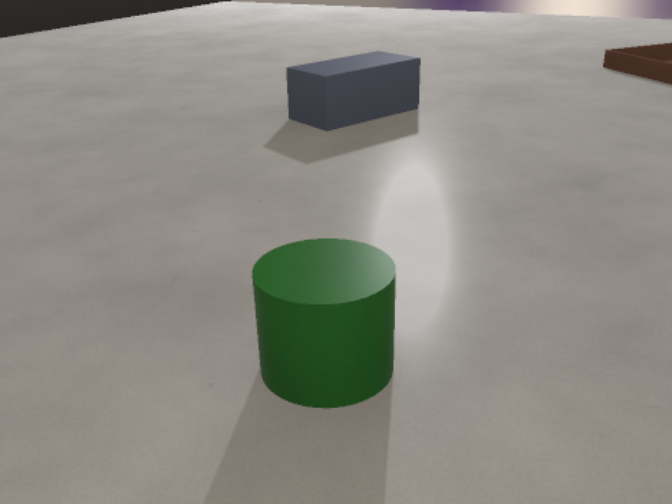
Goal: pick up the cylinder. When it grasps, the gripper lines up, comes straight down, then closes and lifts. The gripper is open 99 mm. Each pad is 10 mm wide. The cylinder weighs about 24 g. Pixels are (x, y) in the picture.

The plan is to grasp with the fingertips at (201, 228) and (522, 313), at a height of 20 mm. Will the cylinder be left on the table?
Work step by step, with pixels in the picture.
Way in: clear.
The fingers overlap it by 8 mm from their tips.
They meet a corner or a slope.
That's too steep for friction to hold.
Answer: Yes.
